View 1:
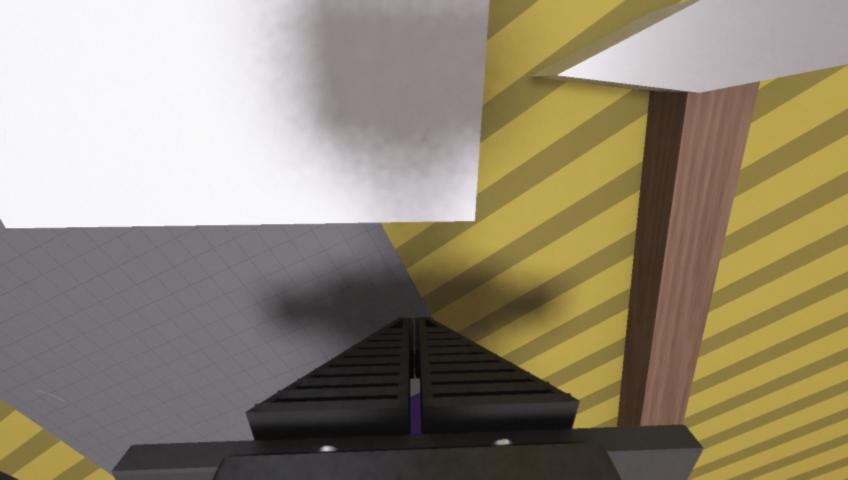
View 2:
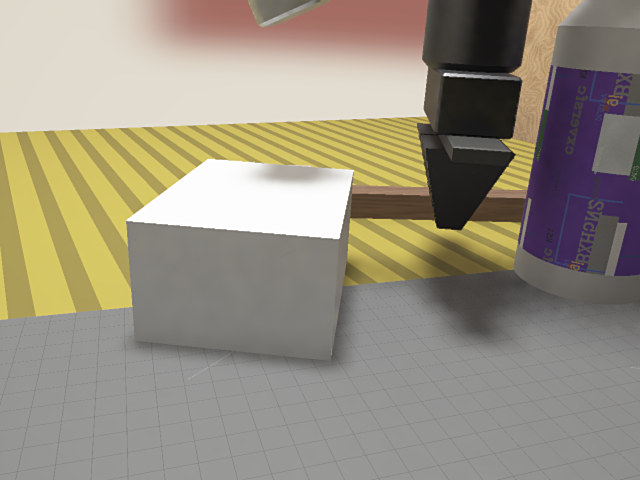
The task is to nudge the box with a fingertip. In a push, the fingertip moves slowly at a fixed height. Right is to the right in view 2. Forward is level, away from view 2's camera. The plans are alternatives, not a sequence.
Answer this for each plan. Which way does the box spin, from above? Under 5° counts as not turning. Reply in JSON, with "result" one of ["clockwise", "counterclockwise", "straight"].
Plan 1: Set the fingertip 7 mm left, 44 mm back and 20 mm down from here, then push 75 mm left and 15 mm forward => {"result": "straight"}
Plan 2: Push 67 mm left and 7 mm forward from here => {"result": "counterclockwise"}
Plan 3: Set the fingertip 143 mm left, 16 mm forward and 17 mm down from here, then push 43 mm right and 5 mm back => {"result": "clockwise"}
